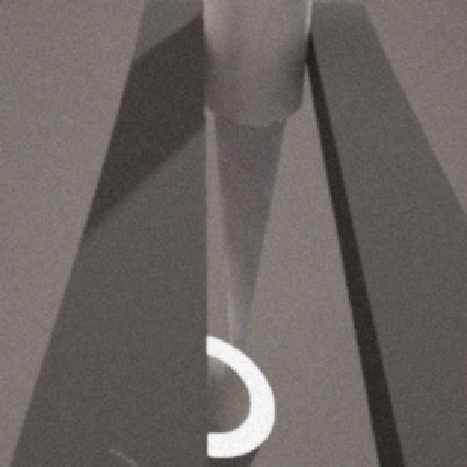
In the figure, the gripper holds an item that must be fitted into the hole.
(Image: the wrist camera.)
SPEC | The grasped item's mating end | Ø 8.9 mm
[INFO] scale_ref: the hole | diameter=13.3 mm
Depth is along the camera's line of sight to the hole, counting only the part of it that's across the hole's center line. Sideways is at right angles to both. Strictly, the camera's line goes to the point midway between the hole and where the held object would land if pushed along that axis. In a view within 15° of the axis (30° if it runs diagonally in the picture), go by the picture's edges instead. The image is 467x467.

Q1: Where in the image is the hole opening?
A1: (205, 391)
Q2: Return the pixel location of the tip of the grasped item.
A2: (237, 345)
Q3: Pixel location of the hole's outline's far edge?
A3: (221, 358)
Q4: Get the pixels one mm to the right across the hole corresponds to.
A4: 7.6
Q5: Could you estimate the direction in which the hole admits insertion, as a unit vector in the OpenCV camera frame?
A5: [-0.31, 0.83, 0.46]
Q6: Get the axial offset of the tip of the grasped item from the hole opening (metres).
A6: 0.006 m
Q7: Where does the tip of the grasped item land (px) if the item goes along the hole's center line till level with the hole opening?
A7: (224, 372)
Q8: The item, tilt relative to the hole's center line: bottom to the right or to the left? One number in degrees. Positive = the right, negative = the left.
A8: +16
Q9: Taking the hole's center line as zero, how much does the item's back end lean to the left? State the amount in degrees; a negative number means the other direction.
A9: +16
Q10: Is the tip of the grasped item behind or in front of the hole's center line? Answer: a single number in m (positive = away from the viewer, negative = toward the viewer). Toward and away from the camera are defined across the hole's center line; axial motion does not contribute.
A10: +0.005
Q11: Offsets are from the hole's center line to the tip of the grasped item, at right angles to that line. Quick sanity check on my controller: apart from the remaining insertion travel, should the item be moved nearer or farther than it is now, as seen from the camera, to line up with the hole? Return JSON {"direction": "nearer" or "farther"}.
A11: {"direction": "nearer"}
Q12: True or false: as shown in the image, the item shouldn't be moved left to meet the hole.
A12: False
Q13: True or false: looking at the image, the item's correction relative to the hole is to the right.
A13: False
